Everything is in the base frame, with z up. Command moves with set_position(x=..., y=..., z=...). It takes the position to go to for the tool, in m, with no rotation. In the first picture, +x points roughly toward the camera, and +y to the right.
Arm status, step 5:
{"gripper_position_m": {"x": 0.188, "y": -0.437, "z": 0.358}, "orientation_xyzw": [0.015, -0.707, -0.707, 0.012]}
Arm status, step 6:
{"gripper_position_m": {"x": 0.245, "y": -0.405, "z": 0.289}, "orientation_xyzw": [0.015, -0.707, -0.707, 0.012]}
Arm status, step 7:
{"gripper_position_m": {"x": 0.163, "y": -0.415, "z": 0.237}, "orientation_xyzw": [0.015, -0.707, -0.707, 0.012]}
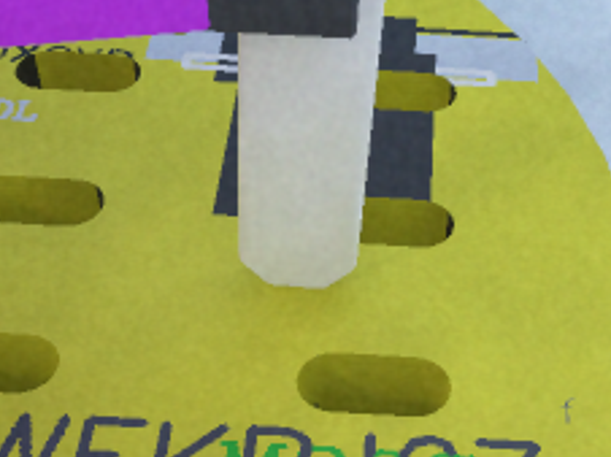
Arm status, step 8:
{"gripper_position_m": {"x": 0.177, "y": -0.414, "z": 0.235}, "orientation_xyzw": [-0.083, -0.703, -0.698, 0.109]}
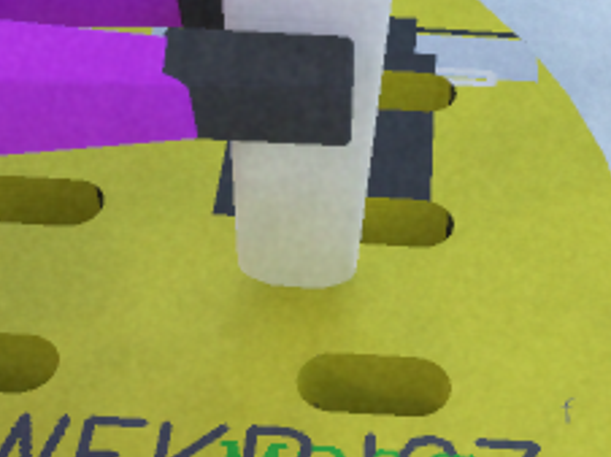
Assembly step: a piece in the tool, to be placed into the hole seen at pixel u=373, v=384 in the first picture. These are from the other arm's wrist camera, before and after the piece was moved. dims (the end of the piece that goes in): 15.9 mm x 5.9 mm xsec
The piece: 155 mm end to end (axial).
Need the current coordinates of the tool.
{"x": 0.177, "y": -0.414, "z": 0.235}
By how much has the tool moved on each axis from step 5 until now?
{"x": -0.011, "y": 0.023, "z": -0.123}
